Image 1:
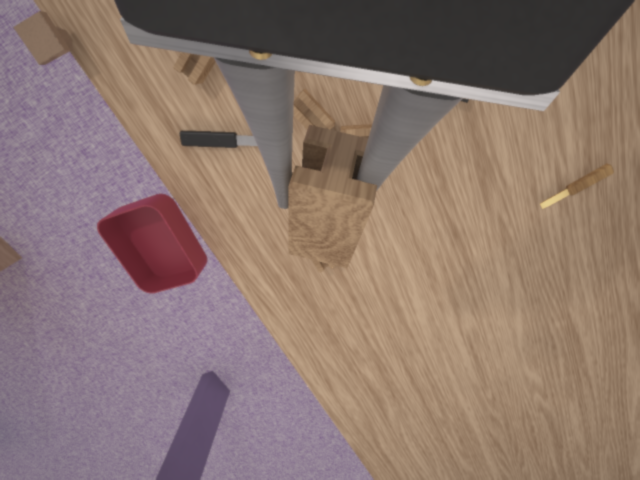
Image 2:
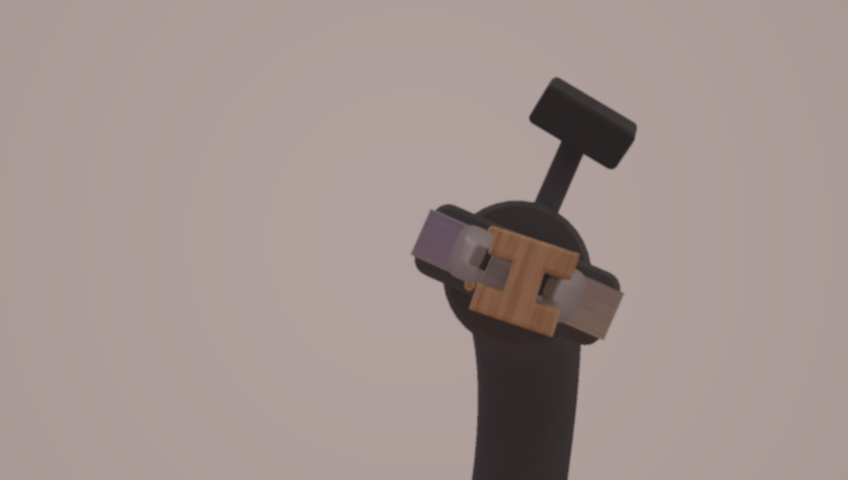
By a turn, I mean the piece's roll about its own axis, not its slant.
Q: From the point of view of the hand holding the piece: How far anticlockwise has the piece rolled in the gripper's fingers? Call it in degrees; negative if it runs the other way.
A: -5

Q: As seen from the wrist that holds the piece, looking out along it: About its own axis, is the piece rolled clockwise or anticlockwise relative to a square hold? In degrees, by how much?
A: Clockwise, 5 degrees

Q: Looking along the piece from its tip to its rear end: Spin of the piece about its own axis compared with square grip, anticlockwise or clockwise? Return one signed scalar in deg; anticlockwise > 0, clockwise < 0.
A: +5

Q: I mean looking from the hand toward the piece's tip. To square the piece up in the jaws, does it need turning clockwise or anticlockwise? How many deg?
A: Anticlockwise, 5 degrees

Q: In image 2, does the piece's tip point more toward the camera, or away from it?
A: Toward
